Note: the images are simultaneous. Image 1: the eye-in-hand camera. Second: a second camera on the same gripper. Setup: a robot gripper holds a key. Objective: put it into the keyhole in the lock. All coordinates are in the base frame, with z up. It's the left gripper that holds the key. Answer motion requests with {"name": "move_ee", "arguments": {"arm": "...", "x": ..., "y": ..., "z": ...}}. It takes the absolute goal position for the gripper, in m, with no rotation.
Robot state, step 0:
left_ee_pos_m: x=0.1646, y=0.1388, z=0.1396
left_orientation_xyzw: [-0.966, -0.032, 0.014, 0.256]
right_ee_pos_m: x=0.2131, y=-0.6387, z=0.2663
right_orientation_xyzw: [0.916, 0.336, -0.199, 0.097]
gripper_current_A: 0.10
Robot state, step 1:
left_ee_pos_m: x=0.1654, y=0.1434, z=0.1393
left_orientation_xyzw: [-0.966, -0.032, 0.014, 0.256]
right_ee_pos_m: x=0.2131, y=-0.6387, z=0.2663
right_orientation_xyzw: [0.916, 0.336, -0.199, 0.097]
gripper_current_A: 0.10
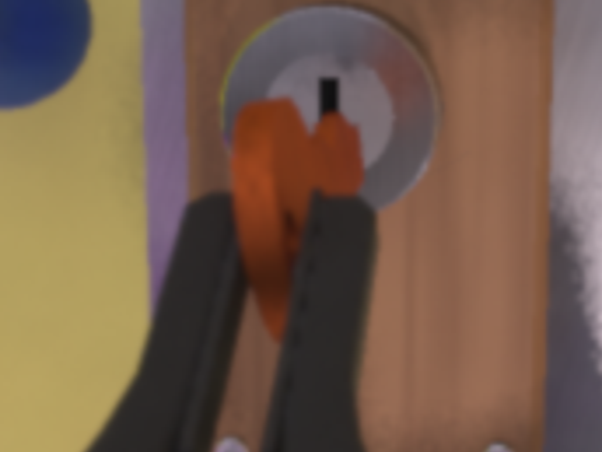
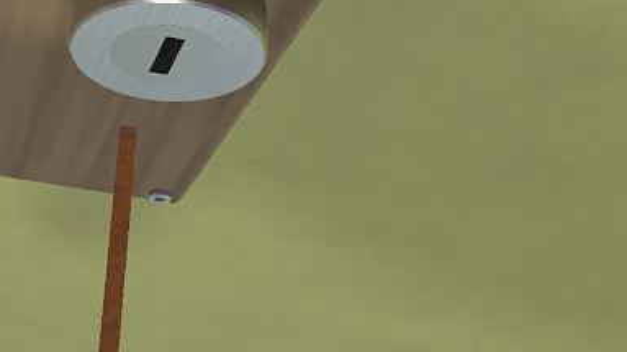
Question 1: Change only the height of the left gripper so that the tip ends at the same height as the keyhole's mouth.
{"name": "move_ee", "arguments": {"arm": "left", "x": 0.1654, "y": 0.1434, "z": 0.1281}}
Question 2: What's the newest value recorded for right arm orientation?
[0.916, 0.336, -0.199, 0.097]
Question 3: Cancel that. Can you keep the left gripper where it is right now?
{"name": "move_ee", "arguments": {"arm": "left", "x": 0.1654, "y": 0.1434, "z": 0.1393}}
